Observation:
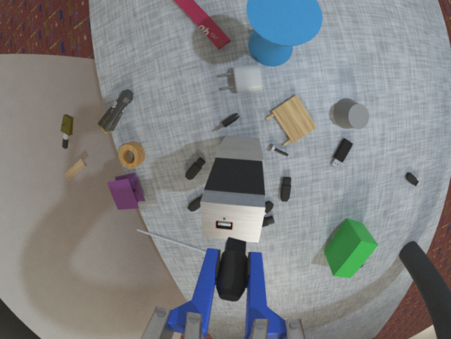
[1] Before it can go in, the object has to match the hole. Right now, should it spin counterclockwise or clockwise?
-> counterclockwise
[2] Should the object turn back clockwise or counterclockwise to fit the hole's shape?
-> counterclockwise
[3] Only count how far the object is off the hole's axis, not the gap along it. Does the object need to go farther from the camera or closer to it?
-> Farther from the camera, by 8.5 mm.
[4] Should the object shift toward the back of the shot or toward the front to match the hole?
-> Toward the back
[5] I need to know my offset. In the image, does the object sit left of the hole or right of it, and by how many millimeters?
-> Right of it, 9.9 mm
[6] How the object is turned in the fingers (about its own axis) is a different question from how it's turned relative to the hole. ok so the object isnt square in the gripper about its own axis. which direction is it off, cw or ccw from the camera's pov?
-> cw
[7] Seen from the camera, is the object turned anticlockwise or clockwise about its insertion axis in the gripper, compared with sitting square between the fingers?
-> Clockwise
